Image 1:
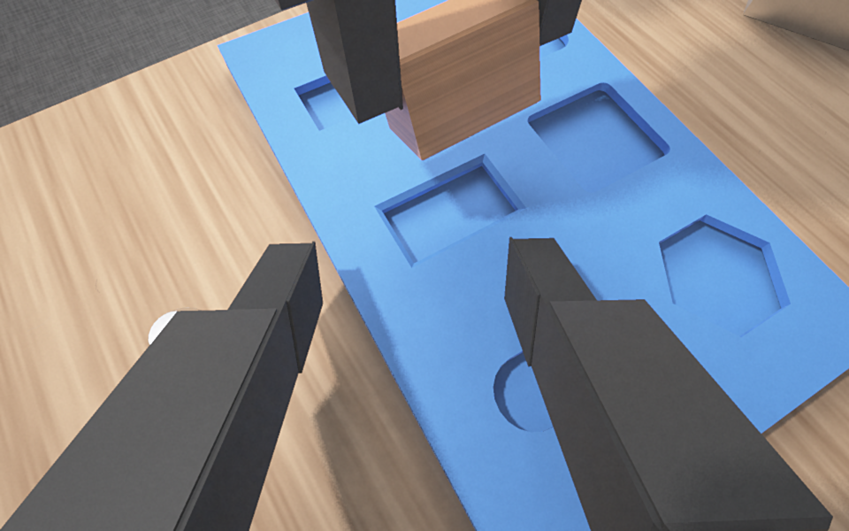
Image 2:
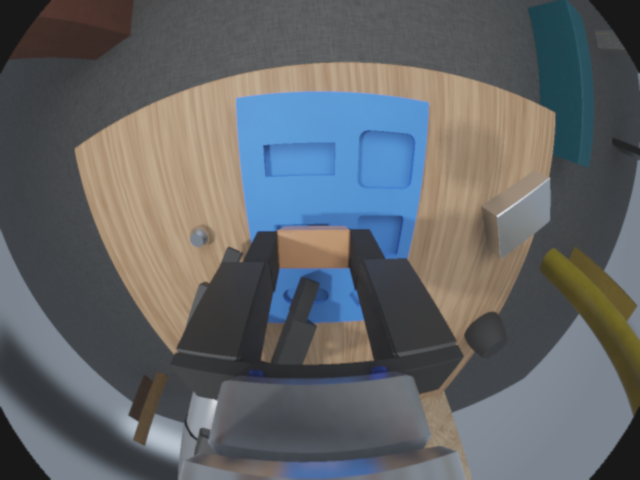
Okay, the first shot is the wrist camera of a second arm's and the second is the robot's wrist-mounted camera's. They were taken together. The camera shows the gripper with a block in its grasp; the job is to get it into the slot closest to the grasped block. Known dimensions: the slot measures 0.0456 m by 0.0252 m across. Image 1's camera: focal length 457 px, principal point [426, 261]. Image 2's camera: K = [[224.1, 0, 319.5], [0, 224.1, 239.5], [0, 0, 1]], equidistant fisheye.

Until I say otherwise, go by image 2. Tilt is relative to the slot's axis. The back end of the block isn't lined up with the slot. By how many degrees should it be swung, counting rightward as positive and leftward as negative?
+4°
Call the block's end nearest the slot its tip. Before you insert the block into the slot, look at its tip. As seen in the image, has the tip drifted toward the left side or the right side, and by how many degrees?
The right side, 4 degrees
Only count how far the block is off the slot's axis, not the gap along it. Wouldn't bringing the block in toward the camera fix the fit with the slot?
No
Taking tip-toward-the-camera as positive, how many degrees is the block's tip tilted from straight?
-21 degrees
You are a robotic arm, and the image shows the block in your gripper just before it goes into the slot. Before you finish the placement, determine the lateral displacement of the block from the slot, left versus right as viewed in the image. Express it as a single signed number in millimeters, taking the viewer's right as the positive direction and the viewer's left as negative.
+10.4 mm
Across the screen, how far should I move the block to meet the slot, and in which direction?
10.4 mm to the left
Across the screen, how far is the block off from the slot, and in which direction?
10.4 mm to the right
